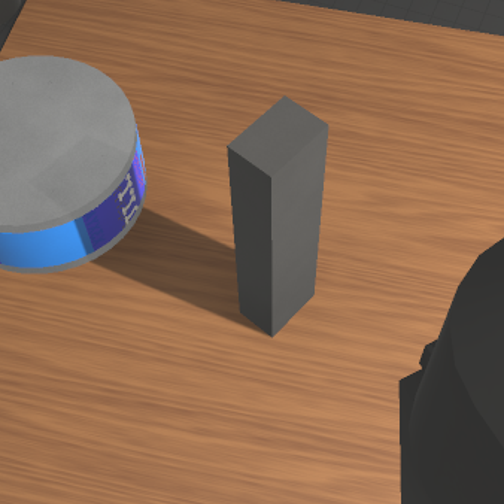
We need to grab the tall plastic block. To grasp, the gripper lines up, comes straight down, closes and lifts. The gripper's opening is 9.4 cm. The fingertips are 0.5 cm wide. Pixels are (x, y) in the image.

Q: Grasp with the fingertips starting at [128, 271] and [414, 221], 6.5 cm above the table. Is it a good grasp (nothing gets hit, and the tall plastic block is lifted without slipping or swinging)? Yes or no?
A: No
